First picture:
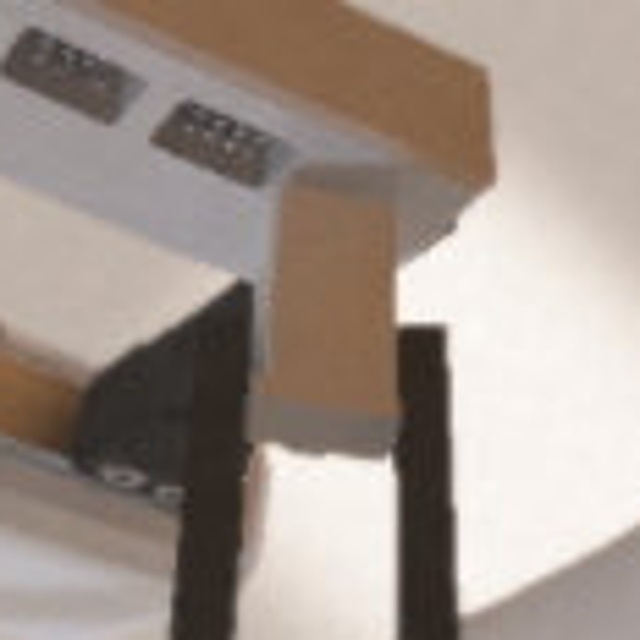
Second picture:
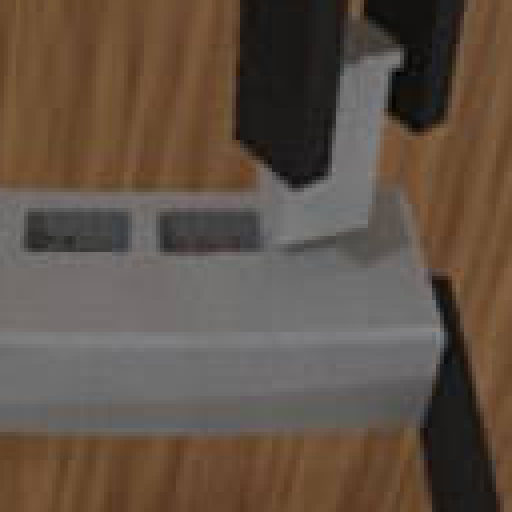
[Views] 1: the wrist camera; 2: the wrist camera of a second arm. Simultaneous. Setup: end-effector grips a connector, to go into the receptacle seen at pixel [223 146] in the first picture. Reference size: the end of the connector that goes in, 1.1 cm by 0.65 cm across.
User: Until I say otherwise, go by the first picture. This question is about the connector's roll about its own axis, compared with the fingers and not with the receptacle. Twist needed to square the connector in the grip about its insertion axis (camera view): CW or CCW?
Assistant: CCW

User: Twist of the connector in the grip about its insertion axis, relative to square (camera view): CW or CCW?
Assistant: CW

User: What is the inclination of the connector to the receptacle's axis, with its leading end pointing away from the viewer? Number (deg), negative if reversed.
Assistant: 1

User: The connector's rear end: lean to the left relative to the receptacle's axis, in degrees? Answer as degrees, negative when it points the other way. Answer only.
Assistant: 0

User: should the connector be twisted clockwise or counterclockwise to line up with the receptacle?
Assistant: clockwise

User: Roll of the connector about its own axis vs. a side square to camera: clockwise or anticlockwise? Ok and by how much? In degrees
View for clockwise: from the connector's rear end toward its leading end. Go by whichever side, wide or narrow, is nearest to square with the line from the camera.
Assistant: Clockwise, 16°

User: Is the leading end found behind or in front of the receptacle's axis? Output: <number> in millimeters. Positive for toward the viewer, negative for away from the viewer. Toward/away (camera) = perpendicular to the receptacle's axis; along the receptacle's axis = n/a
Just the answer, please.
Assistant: -6.0

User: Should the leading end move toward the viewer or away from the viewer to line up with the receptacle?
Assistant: Toward
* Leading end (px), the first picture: (327, 213)
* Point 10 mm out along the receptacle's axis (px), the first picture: (213, 233)
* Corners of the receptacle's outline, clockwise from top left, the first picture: (184, 96), (302, 149), (259, 192), (144, 142)
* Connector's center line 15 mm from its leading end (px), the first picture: (324, 347)
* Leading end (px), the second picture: (312, 220)
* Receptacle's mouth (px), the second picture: (210, 231)
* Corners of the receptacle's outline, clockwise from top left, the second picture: (157, 210), (260, 210), (265, 252), (158, 253)
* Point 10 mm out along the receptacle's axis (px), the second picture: (214, 162)
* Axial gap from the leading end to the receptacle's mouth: 2.0 mm
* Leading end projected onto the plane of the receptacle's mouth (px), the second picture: (311, 233)
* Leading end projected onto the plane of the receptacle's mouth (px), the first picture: (328, 197)
